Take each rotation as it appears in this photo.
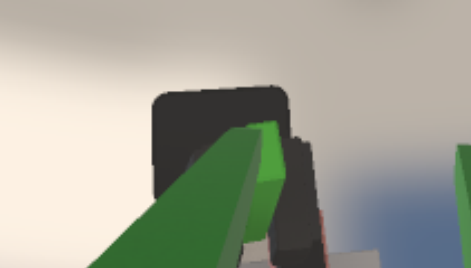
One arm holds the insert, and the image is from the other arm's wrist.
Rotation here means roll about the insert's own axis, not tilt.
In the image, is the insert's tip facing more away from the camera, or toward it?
toward
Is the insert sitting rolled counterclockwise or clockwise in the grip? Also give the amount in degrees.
4° counterclockwise
